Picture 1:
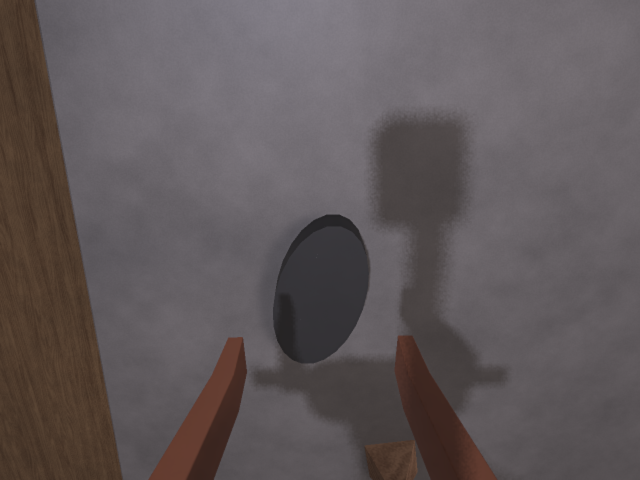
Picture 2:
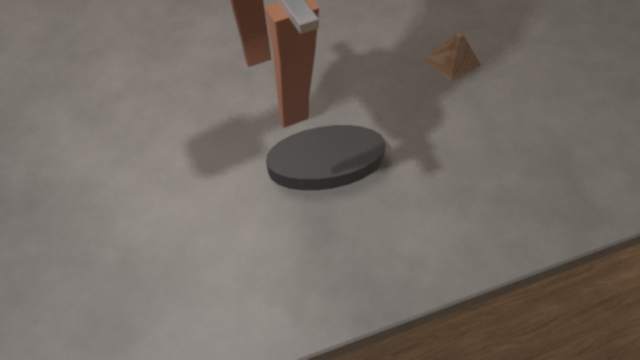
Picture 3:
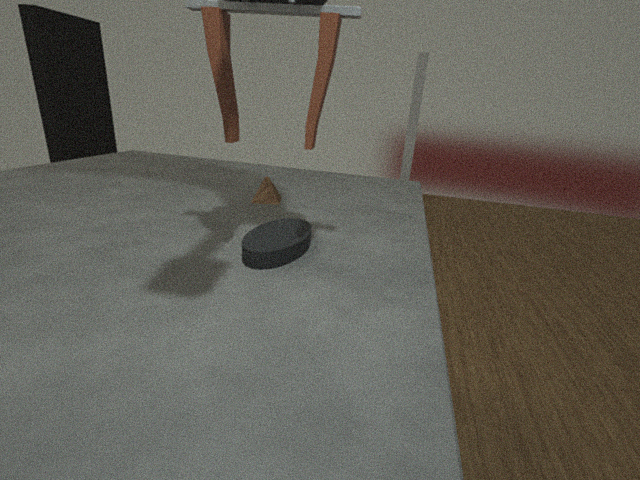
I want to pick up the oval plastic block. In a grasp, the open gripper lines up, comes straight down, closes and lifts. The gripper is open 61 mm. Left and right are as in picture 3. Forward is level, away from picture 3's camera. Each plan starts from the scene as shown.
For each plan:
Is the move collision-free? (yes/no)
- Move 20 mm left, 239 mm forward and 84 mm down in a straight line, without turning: yes
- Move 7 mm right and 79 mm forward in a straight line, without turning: yes
